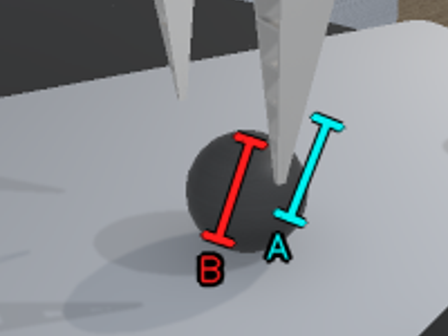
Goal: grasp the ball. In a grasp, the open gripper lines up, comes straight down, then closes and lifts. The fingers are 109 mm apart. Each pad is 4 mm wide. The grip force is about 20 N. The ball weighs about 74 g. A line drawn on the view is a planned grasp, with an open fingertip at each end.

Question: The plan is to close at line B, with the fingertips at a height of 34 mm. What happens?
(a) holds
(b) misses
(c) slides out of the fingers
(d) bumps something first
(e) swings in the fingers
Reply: a
